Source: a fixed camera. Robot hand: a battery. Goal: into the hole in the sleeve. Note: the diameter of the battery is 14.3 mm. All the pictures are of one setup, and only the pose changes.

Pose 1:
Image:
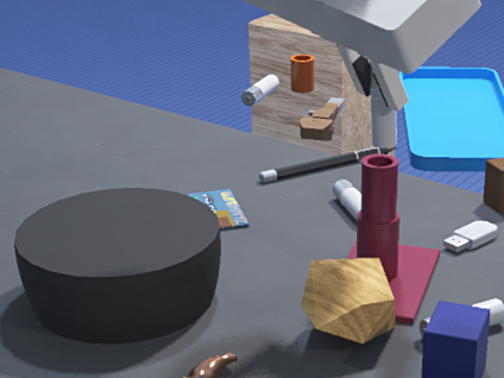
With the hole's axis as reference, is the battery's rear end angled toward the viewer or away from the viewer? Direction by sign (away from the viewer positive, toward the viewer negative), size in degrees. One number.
+3
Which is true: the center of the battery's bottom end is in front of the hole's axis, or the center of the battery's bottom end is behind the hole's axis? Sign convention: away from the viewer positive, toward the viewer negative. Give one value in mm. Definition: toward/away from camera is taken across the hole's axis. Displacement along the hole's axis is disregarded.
-7.2
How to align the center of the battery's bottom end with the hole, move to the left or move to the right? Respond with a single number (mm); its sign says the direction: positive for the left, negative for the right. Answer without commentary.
+2.4
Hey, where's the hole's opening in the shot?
(380, 161)

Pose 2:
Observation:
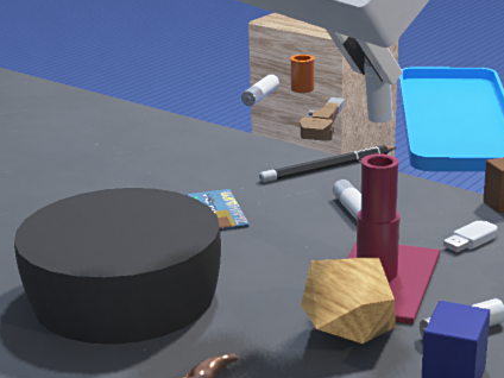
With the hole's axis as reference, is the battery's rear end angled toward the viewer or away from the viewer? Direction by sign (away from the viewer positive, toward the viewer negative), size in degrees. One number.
-5
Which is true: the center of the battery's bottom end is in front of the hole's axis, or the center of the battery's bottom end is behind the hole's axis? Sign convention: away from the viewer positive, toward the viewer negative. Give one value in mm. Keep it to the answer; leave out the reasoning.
+0.2
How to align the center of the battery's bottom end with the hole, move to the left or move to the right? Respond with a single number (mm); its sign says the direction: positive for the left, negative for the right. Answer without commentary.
-0.4
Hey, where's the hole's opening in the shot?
(380, 161)

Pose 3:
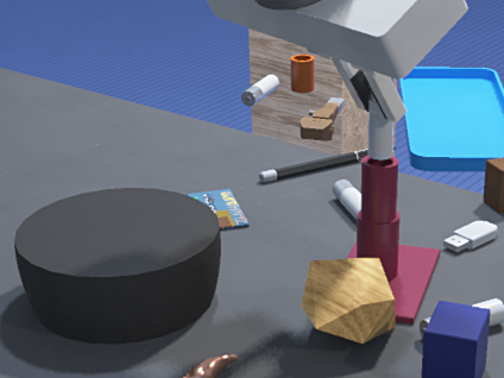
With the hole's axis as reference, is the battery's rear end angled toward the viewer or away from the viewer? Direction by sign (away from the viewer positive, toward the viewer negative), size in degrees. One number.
0
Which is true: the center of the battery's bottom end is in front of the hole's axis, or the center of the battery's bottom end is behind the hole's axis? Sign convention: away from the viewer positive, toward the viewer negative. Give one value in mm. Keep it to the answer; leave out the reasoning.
+0.4
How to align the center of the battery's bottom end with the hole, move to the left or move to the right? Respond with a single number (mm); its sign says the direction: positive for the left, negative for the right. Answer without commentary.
0.0
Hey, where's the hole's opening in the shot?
(380, 161)
